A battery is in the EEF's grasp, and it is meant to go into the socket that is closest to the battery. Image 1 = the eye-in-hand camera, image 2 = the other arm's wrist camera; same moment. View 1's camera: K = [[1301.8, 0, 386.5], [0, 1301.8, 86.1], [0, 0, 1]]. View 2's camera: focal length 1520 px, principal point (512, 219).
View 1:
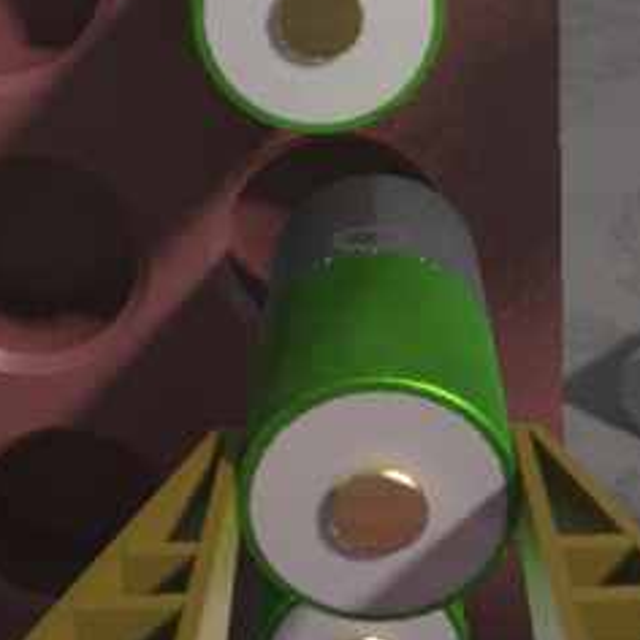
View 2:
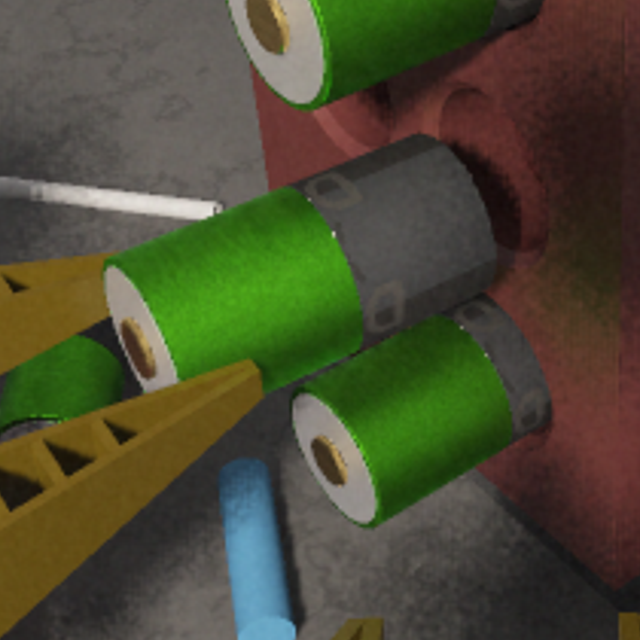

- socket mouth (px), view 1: (330, 243)
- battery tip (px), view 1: (375, 268)
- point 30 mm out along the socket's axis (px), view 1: (342, 352)
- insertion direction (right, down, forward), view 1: [-0.08, -0.30, 0.95]
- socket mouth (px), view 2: (483, 176)
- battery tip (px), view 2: (448, 213)
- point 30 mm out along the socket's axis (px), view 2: (324, 253)
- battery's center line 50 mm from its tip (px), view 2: (142, 346)
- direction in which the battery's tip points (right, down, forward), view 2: [0.81, -0.36, 0.45]
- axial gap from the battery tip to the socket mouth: 10.9 mm
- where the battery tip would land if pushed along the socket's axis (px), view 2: (504, 185)
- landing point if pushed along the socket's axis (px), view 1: (369, 233)
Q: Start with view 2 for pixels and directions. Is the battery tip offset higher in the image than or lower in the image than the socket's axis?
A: lower
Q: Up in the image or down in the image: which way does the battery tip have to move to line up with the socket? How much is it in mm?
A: up, 2.7 mm
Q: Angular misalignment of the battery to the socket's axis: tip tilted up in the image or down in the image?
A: down
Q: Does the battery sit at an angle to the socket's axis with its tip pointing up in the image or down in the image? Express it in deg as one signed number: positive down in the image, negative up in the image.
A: 3
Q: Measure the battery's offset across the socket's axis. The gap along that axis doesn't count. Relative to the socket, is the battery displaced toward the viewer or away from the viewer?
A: Toward the viewer
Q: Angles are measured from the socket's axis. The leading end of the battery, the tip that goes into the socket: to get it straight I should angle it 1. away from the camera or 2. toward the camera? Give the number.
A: 1
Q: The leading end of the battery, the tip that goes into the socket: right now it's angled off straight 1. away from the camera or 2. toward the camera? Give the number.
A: 2
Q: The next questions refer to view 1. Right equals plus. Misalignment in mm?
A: 5.4 mm
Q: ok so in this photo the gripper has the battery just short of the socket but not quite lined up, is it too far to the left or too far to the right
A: too far to the right
